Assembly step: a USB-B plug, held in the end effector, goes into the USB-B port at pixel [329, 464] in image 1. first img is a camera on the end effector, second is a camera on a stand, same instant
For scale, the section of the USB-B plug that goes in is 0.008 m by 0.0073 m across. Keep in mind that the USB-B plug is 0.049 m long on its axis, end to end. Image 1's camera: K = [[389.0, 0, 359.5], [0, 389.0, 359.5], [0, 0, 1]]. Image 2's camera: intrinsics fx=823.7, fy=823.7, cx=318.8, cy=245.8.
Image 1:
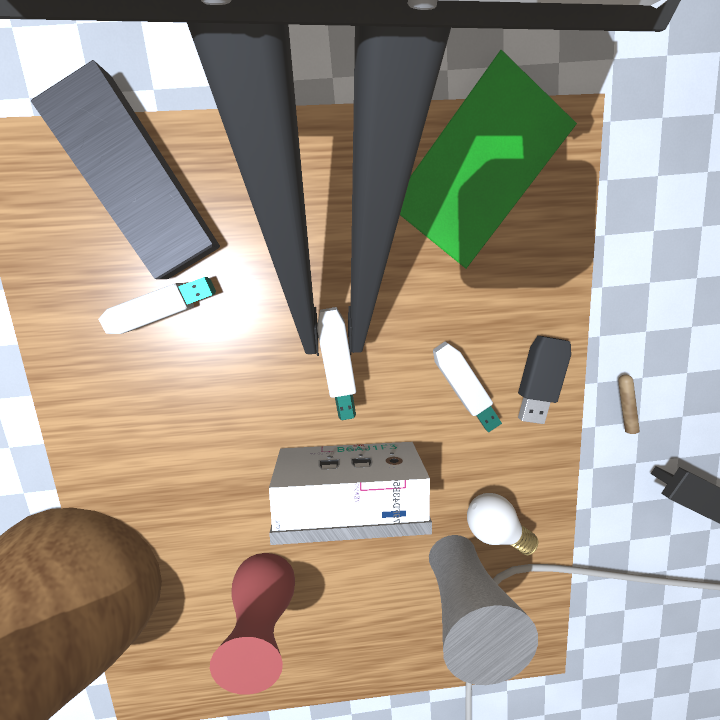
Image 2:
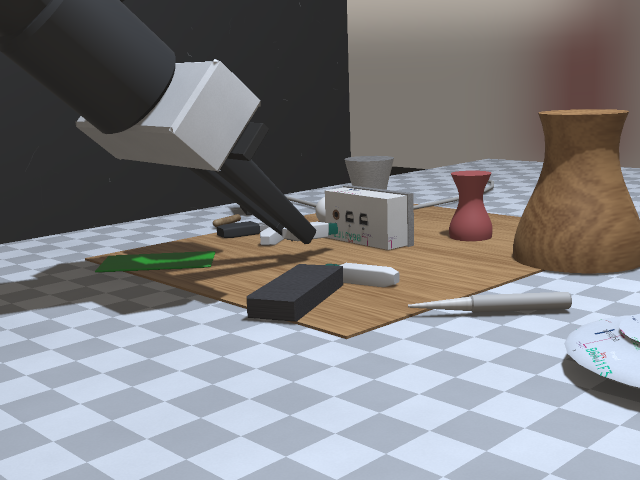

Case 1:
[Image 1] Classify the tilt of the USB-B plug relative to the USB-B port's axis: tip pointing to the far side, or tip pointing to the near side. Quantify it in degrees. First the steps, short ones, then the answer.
If it were straight, the USB-B plug would be seen about 69° from end-on
It's seen about 64° from end-on
Its rear end leans 69 - 64 = 5° to the near side, so its tip points to the far side
Final answer: far side, 5°

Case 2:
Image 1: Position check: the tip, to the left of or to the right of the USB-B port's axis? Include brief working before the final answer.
Tip at (347, 416), USB-B port at (329, 464)
Gap along the axis ≈ 20.7 mm
Pushed straight in, it lands at (348, 458)
Its miss has a component of 19.7 px right
Scale that way ≈ 2.21 px/mm
Offset = 19.7 / 2.21 = 8.9 mm
Final answer: right

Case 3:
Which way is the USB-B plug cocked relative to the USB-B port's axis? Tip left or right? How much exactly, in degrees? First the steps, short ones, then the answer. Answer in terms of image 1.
Tip at (347, 416)
30 mm back along its center line: (336, 352)
If it were straight, that would be at (345, 350)
The difference has a component of 9.5 px left
At about 2.34 px/mm, that's 9.5 / 2.34 = 4.1 mm
Its rear end leans asin(4.1 / 30) = 8° that way, so its tip points right
Final answer: right, 8°

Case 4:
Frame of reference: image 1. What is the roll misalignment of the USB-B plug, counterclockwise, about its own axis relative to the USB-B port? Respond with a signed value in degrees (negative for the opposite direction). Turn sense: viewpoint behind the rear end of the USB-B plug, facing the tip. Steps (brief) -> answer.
Across its tip, its midline runs from (338, 417) to (356, 414)
Matched to the USB-B port, that would run from (338, 417) to (356, 414)
So it's rolled about 0°
Final answer: 0

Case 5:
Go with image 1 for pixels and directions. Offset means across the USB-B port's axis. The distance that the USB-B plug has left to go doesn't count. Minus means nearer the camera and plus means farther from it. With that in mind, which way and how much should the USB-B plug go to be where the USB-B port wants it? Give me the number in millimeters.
-4.5 mm
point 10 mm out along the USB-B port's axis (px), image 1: (328, 443)
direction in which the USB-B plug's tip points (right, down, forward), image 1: [0.15, 0.94, 0.31]
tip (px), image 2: (333, 228)
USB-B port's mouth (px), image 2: (363, 219)
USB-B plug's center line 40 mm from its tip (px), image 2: (295, 232)
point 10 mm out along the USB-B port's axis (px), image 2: (353, 221)
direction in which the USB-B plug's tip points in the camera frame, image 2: [0.66, -0.09, 0.74]
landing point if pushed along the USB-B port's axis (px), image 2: (355, 223)

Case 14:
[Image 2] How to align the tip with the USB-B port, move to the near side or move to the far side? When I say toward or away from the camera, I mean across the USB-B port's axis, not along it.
near side

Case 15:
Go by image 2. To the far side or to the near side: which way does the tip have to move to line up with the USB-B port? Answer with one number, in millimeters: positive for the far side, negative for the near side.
-9.7
